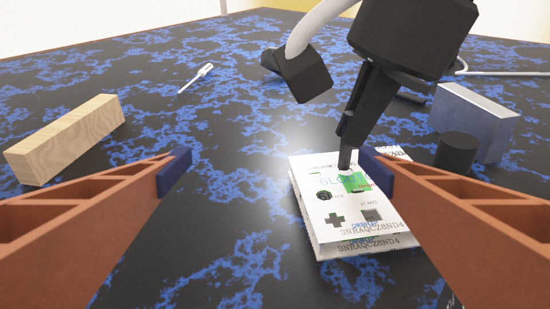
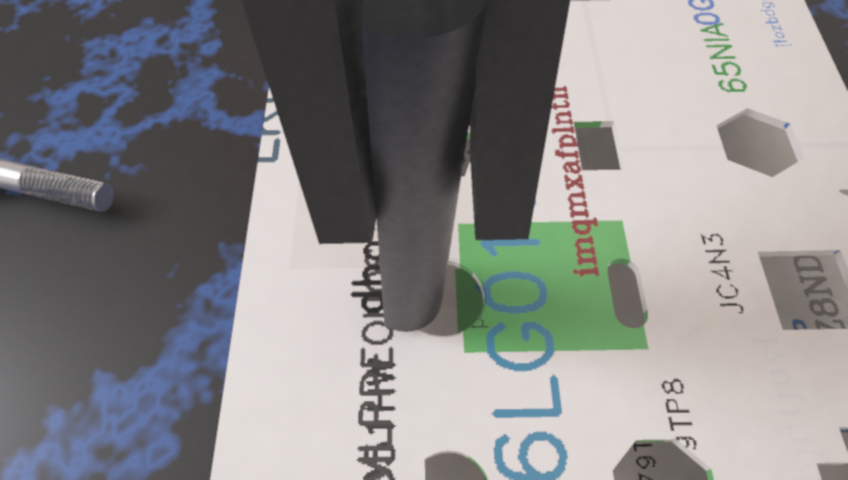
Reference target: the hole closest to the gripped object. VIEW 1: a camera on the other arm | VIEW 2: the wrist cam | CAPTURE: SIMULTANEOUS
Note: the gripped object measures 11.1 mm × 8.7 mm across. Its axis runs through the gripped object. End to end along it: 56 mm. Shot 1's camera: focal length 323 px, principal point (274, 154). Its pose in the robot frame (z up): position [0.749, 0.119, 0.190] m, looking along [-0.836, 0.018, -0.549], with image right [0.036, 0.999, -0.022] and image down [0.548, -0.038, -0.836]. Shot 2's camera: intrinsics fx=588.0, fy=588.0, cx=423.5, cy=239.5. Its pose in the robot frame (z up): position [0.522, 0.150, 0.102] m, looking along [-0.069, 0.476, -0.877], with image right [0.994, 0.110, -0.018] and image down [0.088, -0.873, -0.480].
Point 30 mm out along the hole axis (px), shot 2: (445, 186)
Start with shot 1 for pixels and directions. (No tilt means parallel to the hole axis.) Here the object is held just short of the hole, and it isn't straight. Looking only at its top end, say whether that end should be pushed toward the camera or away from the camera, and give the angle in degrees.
Away from the camera, 2.7°
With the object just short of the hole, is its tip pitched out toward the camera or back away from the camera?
Back away from the camera
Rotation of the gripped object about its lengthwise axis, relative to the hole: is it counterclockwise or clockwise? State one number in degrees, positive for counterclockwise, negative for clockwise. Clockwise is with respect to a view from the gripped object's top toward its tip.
-1.1
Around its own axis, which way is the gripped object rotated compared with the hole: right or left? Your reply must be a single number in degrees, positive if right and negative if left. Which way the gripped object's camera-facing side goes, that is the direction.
-1.1
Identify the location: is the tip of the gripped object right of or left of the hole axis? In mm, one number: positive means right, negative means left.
-2.5
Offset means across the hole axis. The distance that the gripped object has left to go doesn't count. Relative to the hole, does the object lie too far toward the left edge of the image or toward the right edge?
It lies too far toward the left edge.
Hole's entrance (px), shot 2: (443, 295)
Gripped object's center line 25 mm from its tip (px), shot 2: (407, 212)
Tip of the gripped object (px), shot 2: (406, 297)
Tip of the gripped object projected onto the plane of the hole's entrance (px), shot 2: (406, 298)
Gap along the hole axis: 0.4 mm
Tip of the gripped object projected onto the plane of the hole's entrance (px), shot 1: (343, 167)
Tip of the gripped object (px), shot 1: (343, 167)
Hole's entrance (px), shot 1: (345, 171)
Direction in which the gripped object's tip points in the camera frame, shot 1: [0.02, 0.81, 0.59]
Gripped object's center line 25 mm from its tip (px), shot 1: (346, 144)
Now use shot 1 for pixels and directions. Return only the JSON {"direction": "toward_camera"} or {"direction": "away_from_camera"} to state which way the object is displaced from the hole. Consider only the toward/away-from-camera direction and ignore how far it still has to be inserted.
{"direction": "away_from_camera"}
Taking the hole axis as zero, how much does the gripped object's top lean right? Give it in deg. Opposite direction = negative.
1.1
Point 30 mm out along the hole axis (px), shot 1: (349, 142)
